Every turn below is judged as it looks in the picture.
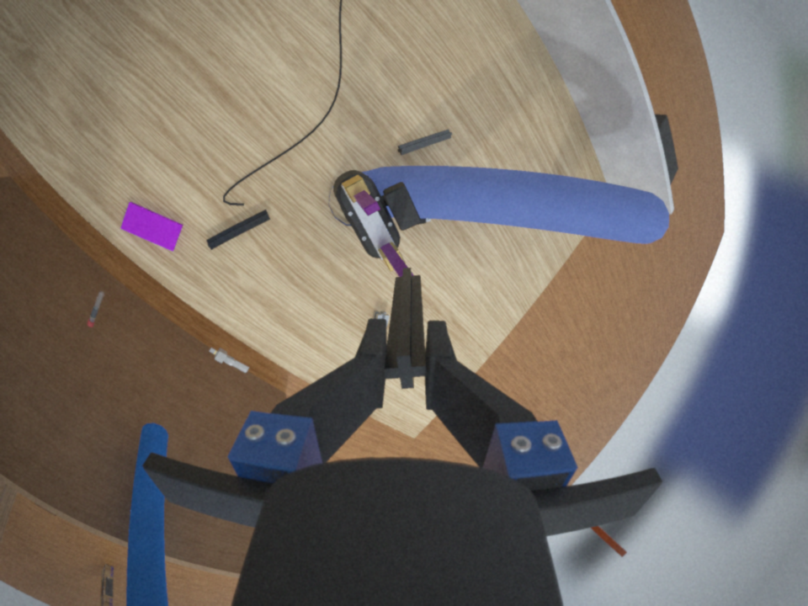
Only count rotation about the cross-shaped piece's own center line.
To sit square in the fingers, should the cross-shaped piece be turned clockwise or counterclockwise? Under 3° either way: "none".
Clockwise
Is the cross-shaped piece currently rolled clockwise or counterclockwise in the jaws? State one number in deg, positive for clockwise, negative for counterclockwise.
-8
